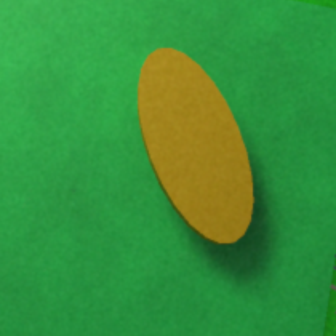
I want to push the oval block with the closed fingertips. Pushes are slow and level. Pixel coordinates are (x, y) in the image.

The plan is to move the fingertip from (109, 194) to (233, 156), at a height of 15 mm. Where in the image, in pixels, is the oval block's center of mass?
(193, 145)

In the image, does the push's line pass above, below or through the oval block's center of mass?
Below it

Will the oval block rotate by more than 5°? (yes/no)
yes
